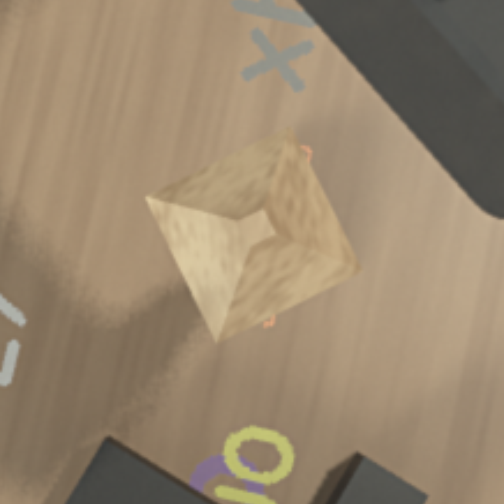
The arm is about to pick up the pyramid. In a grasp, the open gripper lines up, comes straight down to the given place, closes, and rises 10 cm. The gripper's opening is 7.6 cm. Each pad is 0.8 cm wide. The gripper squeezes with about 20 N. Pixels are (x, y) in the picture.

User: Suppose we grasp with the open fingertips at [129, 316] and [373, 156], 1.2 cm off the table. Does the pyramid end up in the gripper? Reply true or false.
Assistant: false
